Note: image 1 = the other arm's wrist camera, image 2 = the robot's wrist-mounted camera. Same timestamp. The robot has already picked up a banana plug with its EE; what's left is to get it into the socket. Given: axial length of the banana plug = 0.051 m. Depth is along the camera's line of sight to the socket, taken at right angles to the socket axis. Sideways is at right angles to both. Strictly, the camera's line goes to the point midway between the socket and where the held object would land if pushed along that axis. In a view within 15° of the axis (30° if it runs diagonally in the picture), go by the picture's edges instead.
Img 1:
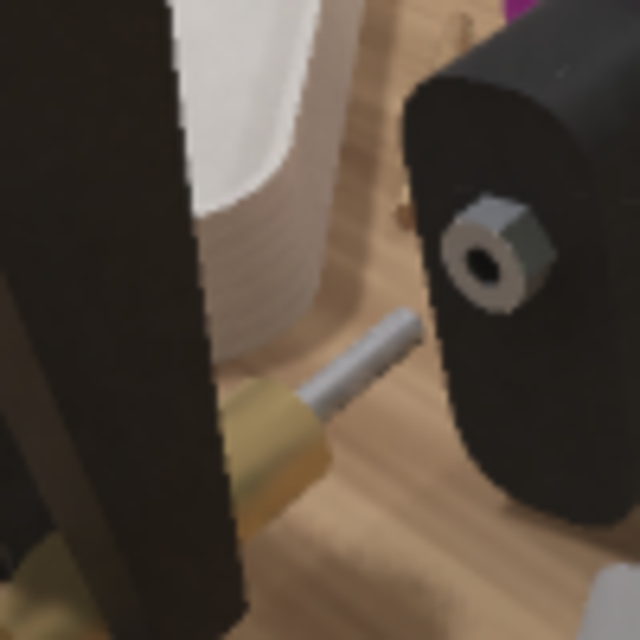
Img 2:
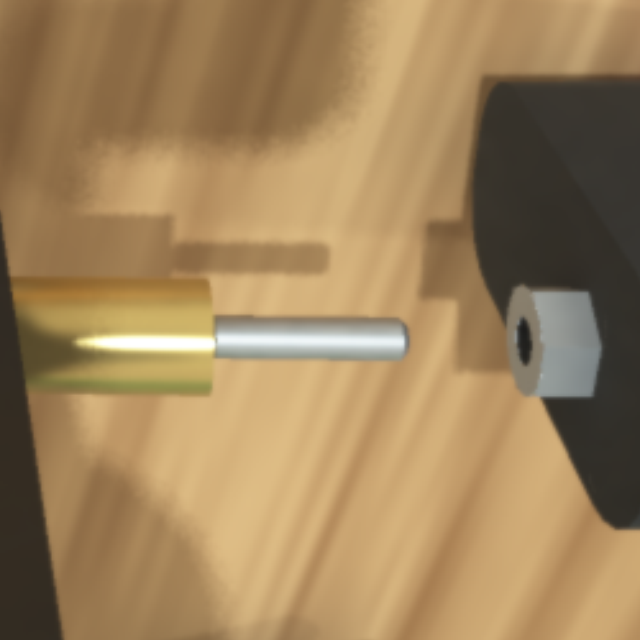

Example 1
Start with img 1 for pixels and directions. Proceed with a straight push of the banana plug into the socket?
Yes. It's lined up and straight, so slide it straight in.
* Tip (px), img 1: [412, 322]
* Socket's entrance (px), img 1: [483, 266]
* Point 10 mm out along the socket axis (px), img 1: [418, 319]
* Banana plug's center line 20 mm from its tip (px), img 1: [269, 441]
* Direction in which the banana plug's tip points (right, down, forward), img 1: [0.52, -0.45, 0.72]
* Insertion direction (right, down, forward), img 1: [0.52, -0.44, 0.73]
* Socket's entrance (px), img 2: [524, 341]
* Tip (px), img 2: [405, 339]
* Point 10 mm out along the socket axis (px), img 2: [413, 340]
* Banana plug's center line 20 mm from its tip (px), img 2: [186, 336]
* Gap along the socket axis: 10.7 mm
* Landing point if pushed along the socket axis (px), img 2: [524, 340]
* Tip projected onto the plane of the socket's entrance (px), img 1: [482, 266]

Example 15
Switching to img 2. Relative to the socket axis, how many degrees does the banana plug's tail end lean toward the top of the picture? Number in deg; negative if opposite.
0.3

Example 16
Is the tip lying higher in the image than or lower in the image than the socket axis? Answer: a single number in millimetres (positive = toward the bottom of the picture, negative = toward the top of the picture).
-0.1
